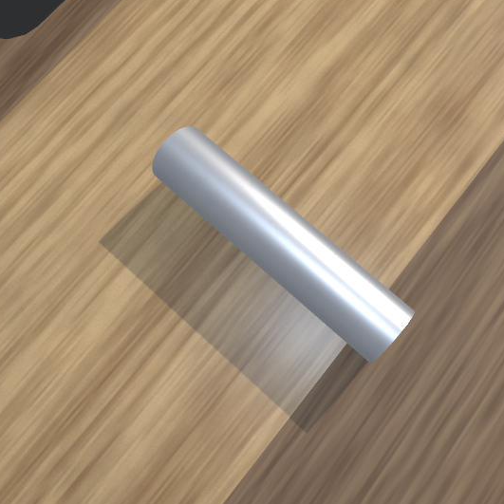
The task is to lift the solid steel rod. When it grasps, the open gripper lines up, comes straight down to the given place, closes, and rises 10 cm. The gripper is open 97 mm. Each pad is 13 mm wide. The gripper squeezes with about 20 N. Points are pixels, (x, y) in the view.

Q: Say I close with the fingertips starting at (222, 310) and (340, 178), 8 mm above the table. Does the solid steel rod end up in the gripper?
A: Yes
